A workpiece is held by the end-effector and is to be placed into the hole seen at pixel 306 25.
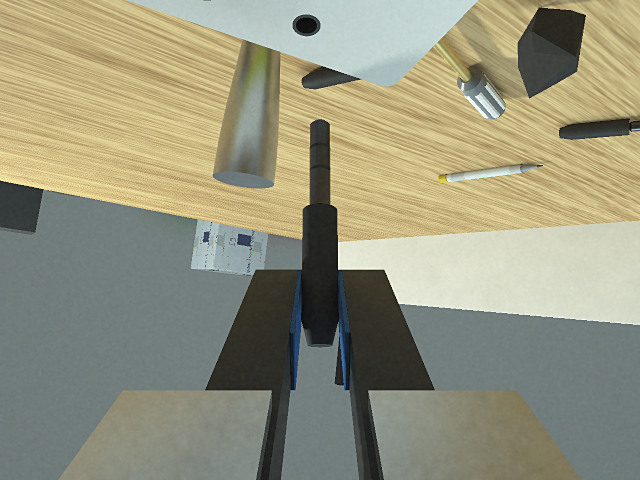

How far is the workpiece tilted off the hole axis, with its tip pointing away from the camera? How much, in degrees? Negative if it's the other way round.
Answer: -1
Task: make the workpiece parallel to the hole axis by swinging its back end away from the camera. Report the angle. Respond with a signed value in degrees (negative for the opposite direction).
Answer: -1
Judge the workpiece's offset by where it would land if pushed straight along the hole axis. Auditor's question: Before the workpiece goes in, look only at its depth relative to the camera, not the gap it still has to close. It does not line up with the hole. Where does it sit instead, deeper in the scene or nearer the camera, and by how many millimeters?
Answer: Deeper in the scene, 10.2 mm
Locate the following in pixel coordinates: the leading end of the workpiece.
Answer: (319,123)
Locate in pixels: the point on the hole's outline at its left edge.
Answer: (295,25)
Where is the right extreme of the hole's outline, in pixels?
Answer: (317,25)
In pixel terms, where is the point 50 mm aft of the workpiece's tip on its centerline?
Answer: (320,276)
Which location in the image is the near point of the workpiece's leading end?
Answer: (320,119)
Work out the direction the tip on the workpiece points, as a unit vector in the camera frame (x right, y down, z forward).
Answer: [0.00, -0.94, 0.34]
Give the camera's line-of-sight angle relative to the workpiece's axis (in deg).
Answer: 56°
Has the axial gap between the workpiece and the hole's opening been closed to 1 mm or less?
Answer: No
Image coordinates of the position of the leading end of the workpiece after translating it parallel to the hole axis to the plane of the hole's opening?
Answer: (319,49)
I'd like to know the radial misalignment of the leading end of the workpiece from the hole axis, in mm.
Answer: 11.1 mm
